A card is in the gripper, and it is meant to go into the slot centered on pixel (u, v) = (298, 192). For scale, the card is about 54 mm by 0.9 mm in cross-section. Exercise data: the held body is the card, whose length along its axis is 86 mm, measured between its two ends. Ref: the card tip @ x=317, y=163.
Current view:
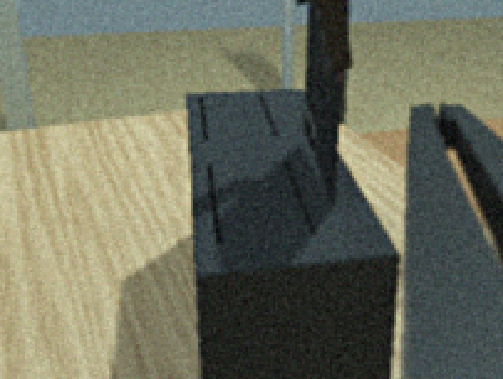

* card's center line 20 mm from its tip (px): x=319, y=112
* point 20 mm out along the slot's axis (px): x=298, y=136
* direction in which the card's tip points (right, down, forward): [-0.07, 0.89, 0.44]
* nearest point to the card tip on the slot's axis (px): x=298, y=185
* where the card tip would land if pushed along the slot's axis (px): x=317, y=170
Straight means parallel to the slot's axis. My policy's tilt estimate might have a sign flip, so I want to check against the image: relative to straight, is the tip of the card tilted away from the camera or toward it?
The tip is tilted away from the camera.
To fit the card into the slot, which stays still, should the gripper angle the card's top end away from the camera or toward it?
Angle the top end 5 degrees away from the camera.
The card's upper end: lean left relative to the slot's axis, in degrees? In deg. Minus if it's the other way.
-1
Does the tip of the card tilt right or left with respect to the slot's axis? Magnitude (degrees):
1° left
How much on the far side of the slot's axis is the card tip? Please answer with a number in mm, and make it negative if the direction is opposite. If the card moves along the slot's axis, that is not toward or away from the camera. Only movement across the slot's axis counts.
17.5
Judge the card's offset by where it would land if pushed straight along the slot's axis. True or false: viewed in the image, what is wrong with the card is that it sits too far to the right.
True
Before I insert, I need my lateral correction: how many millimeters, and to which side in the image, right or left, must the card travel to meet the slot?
6.2 mm, left
